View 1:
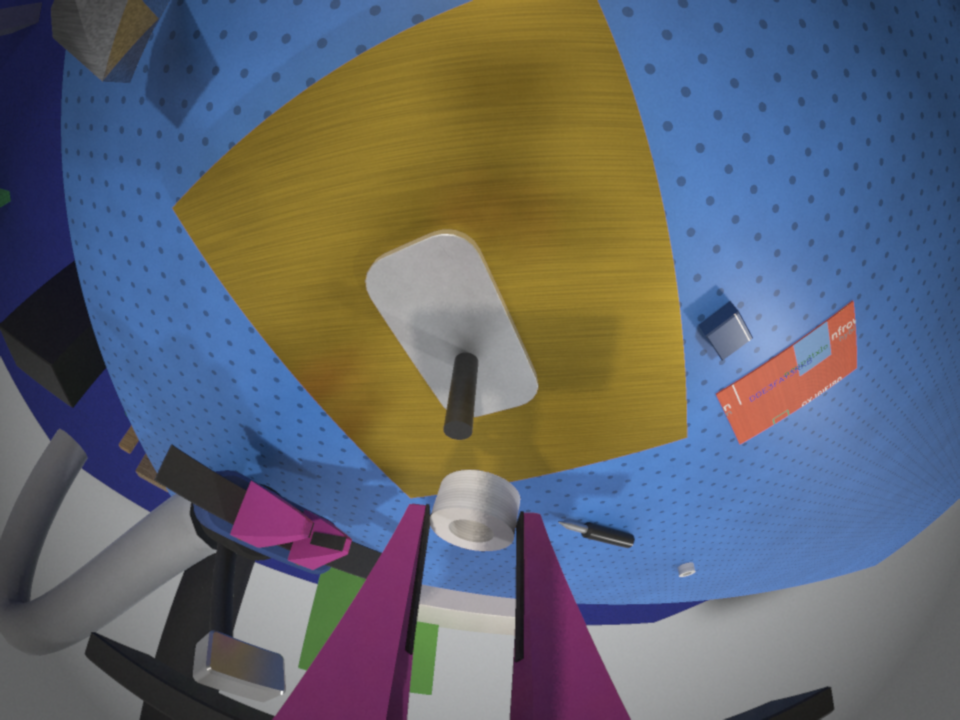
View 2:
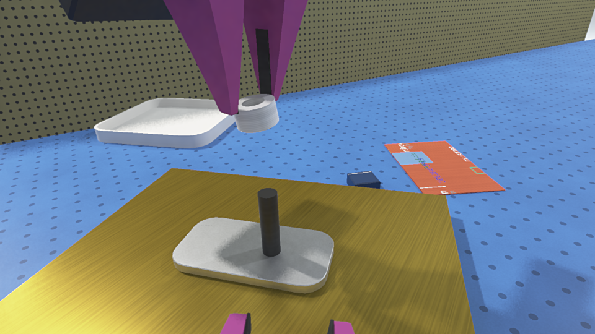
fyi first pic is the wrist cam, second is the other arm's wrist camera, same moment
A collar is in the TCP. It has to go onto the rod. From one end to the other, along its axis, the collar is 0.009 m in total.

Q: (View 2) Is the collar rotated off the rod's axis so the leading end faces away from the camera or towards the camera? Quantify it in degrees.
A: Away, 3 deg
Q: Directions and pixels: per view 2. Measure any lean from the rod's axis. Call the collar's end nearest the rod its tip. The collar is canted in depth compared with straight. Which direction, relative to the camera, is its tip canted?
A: Away from the camera
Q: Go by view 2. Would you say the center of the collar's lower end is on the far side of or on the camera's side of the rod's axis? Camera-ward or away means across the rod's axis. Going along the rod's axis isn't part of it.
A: Far side
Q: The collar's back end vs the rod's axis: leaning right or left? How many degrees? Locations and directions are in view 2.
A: Left, 8 deg
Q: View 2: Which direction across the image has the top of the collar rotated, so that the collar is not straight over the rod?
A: Left
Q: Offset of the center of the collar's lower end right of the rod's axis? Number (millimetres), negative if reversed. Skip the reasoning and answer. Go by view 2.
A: -1.5
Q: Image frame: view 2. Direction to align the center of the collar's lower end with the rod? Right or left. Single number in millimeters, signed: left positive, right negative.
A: -1.5
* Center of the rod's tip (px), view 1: [457, 430]
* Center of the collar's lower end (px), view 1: [480, 494]
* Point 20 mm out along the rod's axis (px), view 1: [450, 492]
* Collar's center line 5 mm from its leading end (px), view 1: [475, 513]
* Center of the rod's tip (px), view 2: [267, 192]
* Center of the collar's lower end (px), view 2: [258, 123]
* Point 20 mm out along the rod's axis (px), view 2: [264, 147]
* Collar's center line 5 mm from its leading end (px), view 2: [255, 112]
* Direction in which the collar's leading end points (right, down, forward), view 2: [0.16, 0.85, 0.50]
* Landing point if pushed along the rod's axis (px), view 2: [262, 179]
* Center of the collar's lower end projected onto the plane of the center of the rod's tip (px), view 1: [485, 407]
